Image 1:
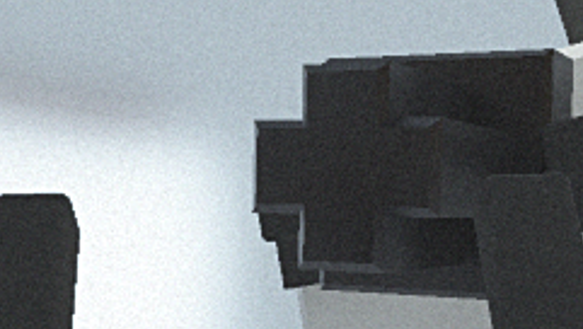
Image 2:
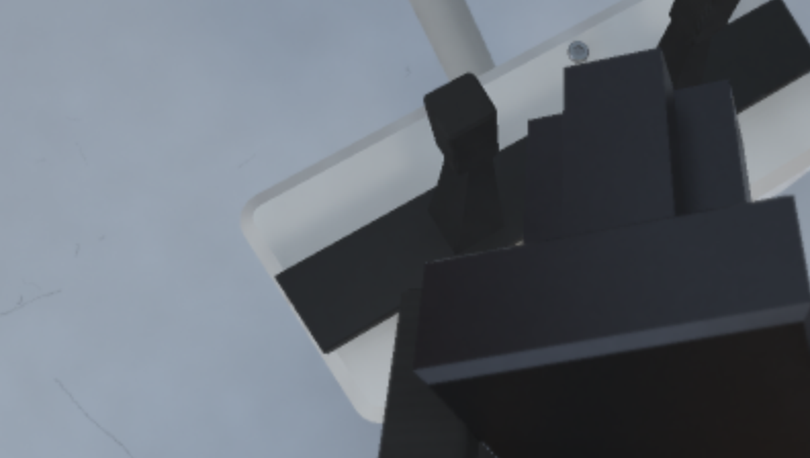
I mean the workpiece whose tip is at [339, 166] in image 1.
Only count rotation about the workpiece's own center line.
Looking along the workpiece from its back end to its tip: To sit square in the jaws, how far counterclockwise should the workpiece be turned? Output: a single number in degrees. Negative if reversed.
-13

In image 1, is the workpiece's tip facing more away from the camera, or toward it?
Toward
